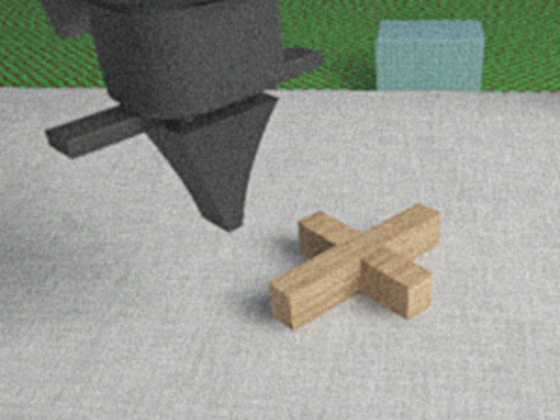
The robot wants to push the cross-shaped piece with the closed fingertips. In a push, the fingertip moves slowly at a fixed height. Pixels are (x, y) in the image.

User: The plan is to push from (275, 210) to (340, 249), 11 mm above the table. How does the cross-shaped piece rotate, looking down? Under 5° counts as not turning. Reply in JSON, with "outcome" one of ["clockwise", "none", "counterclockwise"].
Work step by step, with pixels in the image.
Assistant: In the image, it goes mostly right.
The center of mass is at (361, 261).
The push's line passes through the center of mass.
Pushing right, through the center of mass, slides it with almost no turn.
Answer: {"outcome": "none"}
